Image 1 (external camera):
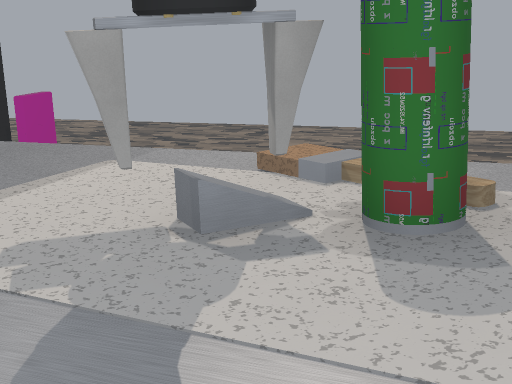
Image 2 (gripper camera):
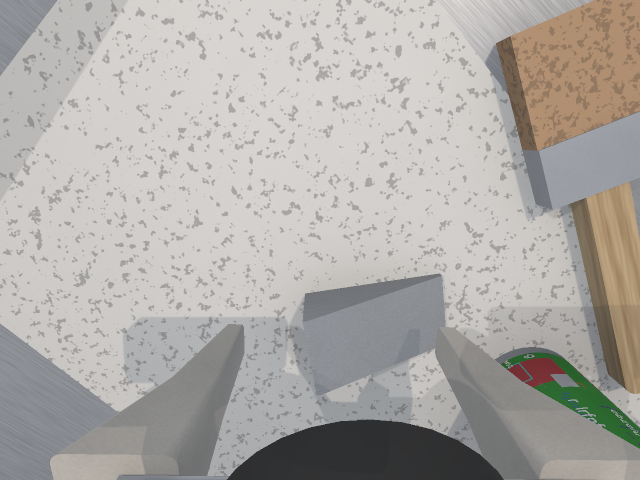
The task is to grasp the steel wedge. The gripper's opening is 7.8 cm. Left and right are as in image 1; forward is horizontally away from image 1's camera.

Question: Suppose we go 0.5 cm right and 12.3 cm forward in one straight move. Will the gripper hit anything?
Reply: No.
